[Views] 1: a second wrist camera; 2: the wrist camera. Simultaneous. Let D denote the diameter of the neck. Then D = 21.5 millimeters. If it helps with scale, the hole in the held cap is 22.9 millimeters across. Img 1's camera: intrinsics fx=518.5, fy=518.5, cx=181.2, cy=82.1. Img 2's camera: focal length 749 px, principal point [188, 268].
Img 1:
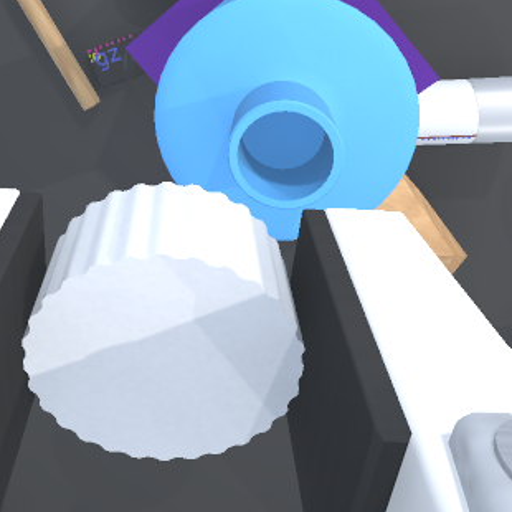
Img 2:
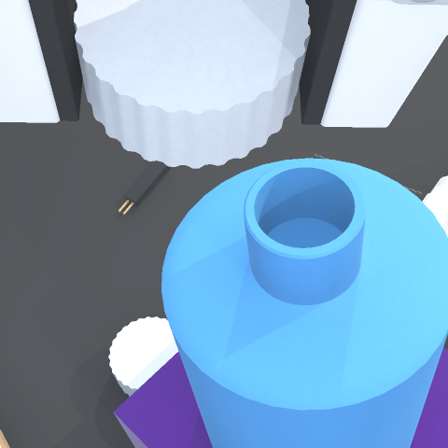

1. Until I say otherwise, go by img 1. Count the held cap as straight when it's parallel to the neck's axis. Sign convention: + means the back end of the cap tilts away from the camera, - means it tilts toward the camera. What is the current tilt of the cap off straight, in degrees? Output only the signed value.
+8.6
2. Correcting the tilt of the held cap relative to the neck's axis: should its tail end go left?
Yes
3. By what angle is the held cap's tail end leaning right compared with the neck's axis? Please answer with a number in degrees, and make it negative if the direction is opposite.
8.7
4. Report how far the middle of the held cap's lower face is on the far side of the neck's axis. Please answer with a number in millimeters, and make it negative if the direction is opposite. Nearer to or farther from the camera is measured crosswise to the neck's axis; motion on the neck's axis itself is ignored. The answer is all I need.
4.4
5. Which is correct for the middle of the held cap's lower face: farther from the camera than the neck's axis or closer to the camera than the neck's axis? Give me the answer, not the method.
Farther
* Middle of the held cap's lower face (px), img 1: [167, 281]
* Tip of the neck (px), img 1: [284, 156]
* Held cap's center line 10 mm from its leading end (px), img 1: [163, 351]
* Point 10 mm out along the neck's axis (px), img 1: [286, 178]
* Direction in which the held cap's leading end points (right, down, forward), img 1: [0.02, -0.37, 0.93]
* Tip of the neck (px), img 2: [303, 206]
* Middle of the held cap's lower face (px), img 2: [191, 76]
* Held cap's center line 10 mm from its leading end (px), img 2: [192, 25]
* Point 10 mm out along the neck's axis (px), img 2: [303, 170]
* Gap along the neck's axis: 37.0 mm
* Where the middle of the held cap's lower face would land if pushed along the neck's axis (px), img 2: [220, 231]
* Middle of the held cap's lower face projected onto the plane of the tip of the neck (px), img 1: [203, 167]
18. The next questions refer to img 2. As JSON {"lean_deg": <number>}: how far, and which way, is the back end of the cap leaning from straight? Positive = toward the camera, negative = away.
{"lean_deg": 9.1}
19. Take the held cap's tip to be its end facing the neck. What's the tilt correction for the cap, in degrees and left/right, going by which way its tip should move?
8.1° right
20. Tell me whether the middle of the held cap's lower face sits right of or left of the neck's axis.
Left
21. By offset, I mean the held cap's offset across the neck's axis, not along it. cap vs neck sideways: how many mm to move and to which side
15.1 mm, right
